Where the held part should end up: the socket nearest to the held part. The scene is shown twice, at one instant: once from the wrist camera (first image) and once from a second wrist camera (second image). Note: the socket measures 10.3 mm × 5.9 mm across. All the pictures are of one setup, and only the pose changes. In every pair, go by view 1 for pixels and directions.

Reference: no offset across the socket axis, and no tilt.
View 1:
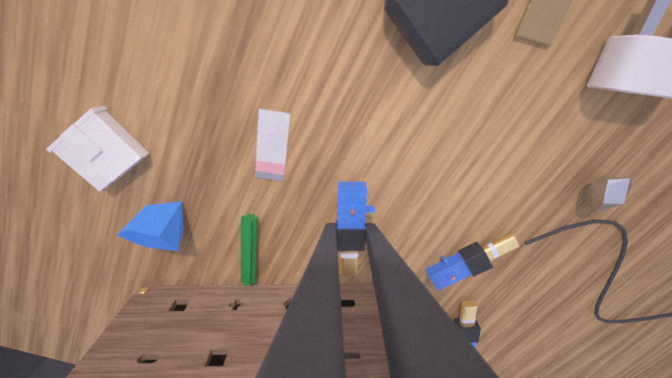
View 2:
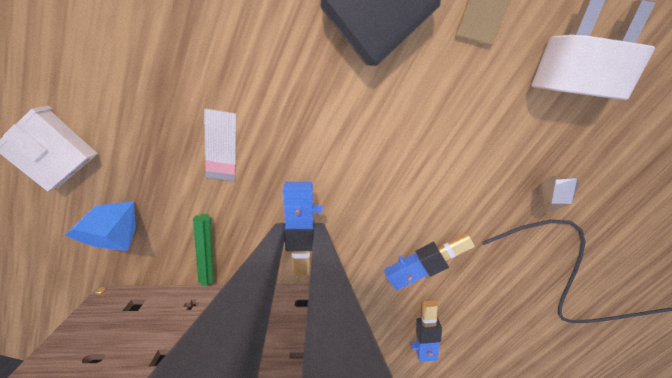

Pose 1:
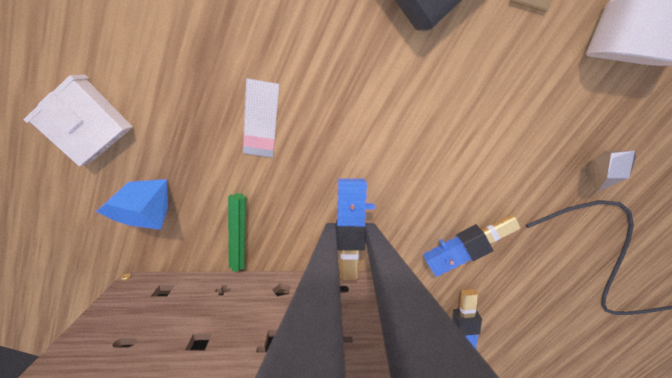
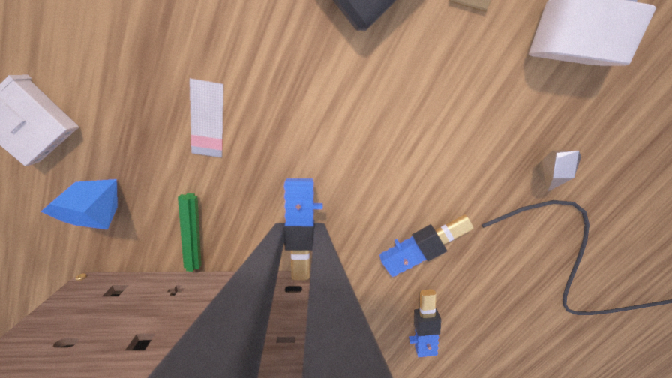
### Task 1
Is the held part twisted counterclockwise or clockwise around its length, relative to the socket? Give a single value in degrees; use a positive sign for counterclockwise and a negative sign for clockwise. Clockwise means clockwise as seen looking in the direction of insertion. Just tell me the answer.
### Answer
0
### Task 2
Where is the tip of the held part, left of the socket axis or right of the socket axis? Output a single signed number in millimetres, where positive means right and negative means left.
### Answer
5
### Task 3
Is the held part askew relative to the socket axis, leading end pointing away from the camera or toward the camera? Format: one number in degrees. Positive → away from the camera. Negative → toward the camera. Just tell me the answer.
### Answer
-8
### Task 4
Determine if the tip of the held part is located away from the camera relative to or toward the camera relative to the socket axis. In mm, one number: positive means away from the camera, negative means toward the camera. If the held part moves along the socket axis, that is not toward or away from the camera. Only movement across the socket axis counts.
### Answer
-2
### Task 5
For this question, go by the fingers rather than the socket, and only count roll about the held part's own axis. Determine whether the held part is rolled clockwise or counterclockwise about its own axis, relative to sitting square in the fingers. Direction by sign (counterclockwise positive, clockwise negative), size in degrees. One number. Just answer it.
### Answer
0
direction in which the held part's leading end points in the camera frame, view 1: [-0.02, 0.97, 0.25]
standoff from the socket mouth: 11 mm

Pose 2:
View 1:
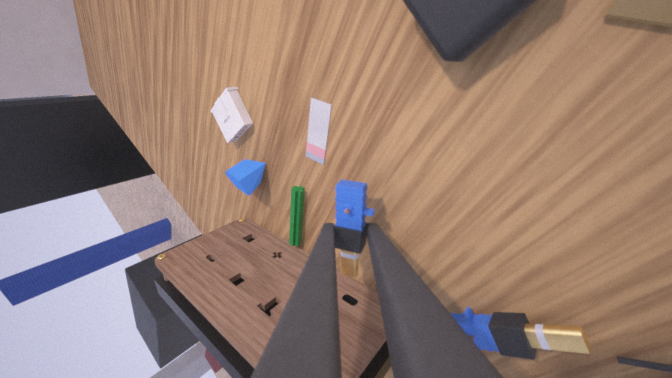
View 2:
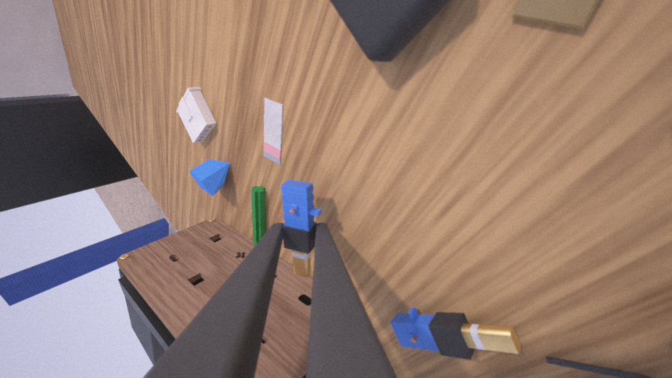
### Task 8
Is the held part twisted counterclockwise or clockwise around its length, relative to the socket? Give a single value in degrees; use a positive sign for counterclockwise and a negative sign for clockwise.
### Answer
18
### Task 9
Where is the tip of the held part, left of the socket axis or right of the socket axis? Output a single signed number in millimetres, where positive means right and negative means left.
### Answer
-1
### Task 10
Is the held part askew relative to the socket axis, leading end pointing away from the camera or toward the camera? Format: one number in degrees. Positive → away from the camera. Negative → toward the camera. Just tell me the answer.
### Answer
-1
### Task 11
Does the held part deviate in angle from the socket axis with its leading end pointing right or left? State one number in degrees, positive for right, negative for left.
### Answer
1
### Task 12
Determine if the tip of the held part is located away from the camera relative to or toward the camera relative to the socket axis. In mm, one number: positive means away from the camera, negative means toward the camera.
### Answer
-1
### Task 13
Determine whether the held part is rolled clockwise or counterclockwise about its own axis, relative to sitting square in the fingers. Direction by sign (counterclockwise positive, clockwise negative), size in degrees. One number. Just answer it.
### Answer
-23
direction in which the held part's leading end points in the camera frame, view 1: [0.00, 0.91, 0.41]
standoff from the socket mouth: 22 mm

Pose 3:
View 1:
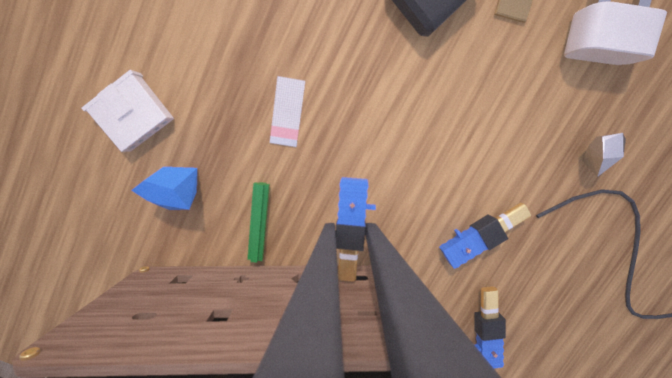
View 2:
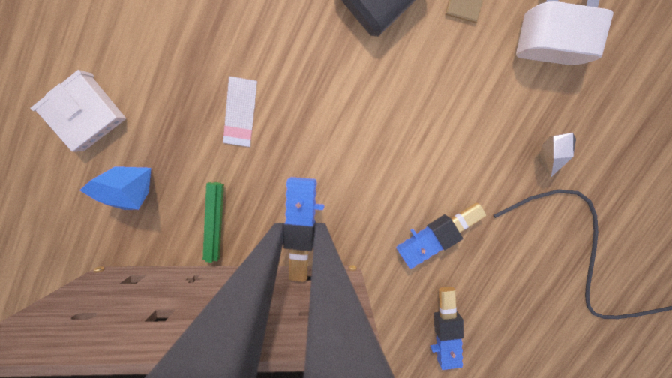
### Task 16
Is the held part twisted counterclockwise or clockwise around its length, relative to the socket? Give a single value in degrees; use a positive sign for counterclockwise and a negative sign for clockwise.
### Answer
-8
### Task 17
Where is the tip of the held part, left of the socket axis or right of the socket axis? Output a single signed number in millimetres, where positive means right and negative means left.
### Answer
-7
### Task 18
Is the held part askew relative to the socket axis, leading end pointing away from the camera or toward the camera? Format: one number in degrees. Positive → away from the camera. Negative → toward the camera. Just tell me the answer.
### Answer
1
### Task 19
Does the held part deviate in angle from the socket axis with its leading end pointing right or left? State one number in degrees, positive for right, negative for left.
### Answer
-3
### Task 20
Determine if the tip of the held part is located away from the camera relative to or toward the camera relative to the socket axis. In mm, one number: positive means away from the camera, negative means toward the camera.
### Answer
-7
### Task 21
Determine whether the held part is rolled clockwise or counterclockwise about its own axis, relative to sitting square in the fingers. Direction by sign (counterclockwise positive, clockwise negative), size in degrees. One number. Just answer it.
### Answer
-8
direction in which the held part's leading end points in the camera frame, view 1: [-0.06, 0.98, 0.20]
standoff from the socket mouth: 3 mm

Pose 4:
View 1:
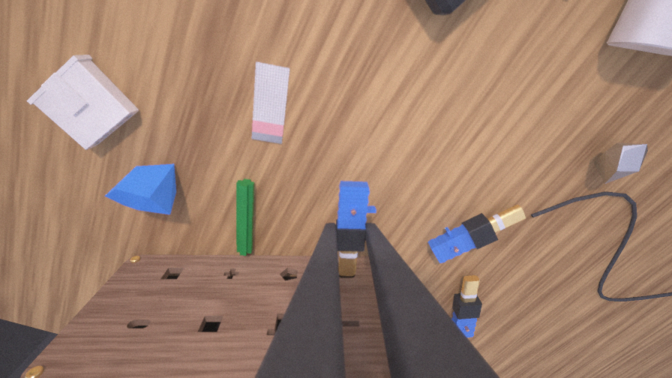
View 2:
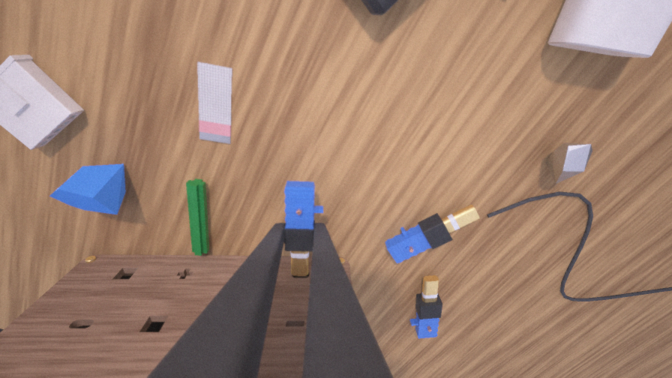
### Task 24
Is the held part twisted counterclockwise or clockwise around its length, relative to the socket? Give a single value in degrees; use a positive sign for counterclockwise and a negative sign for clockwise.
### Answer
0
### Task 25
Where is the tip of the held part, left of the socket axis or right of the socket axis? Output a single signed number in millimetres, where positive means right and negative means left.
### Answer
0
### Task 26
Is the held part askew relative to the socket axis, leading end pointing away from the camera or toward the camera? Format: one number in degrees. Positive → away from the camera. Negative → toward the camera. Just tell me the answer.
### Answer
-2
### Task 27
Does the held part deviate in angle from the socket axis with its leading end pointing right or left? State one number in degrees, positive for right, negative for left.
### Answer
-1
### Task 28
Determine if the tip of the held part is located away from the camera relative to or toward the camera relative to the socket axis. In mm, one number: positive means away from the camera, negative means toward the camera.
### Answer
-3
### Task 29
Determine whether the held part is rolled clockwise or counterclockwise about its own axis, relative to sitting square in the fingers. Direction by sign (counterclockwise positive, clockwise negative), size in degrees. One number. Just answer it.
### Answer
0
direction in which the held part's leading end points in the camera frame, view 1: [-0.05, 0.91, 0.42]
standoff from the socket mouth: 4 mm
